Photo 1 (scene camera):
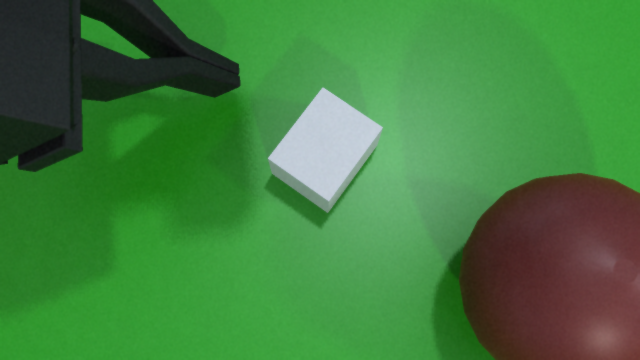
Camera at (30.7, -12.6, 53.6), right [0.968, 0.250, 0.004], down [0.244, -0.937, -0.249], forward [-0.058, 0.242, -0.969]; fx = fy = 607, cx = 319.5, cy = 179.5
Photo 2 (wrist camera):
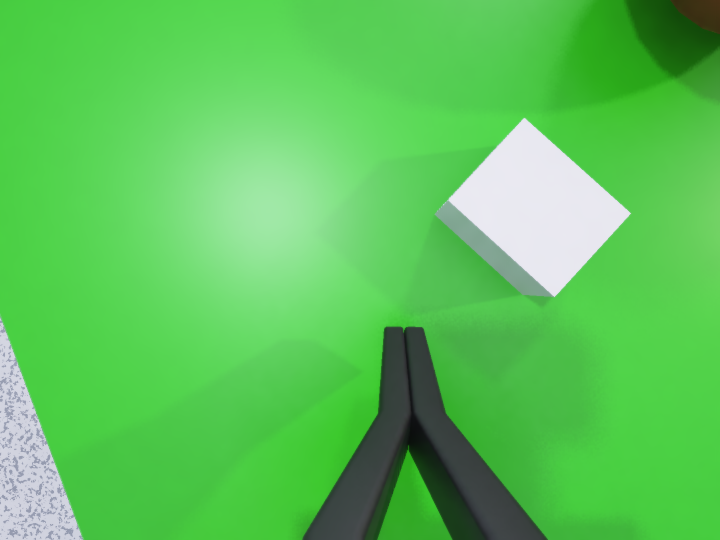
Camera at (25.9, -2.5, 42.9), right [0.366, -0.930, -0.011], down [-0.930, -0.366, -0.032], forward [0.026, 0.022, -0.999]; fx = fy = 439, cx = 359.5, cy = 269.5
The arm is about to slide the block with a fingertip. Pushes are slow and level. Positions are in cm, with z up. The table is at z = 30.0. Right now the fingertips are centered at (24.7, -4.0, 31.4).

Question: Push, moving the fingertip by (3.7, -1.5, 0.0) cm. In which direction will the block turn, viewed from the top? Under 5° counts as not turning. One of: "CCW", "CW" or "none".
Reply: none
